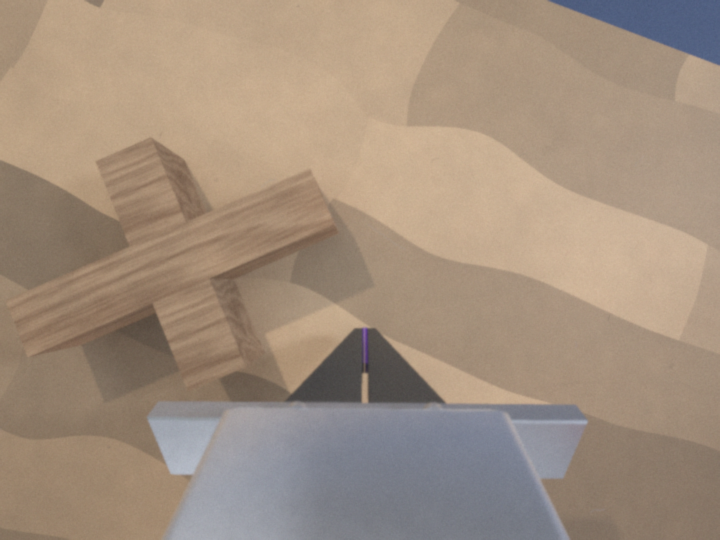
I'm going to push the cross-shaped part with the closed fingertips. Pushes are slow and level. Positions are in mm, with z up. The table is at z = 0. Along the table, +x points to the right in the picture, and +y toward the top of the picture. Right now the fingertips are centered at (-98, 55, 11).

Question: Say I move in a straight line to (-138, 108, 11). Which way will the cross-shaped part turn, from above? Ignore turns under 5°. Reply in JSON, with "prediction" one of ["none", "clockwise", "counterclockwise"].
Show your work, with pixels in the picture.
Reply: The push goes from (364, 331) to (271, 207).
In the picture, it goes mostly up.
The center of mass is at (186, 264).
The push's line passes right of the center of mass.
Pushing up, right of the center of mass, turns it counterclockwise.
Answer: {"prediction": "counterclockwise"}
